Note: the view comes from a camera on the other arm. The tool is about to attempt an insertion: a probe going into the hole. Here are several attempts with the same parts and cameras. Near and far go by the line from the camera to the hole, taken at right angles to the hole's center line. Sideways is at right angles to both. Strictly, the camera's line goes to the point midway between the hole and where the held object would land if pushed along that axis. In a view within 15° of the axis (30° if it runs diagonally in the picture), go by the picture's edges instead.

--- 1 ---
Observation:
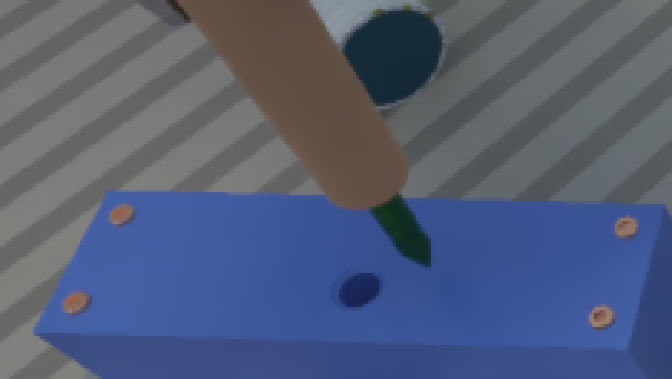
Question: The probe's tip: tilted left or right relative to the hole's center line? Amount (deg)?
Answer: 3° left
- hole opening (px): (357, 287)

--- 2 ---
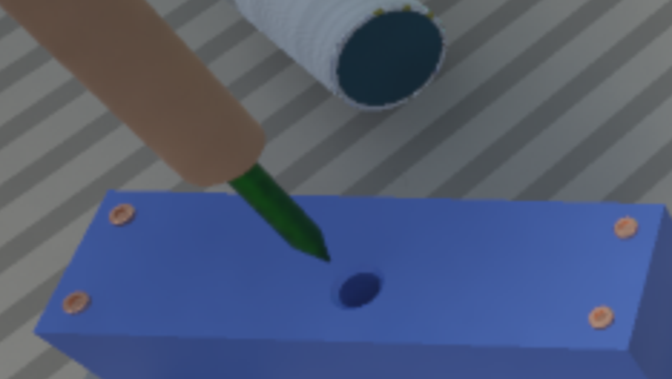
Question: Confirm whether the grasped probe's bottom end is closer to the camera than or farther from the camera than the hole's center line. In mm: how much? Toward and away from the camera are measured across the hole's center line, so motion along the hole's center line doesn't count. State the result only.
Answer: 1 mm closer
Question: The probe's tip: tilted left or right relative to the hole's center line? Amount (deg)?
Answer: 0°
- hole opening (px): (357, 287)

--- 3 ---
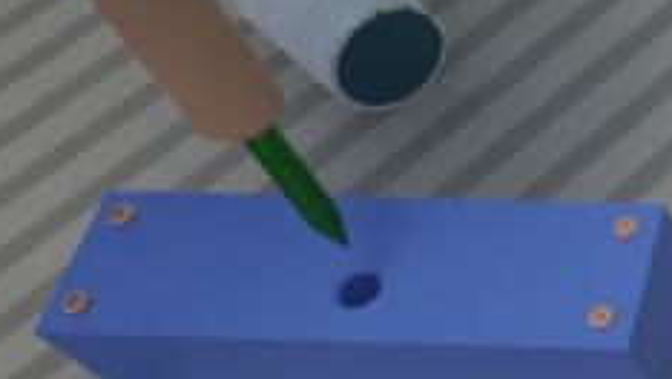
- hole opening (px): (357, 287)
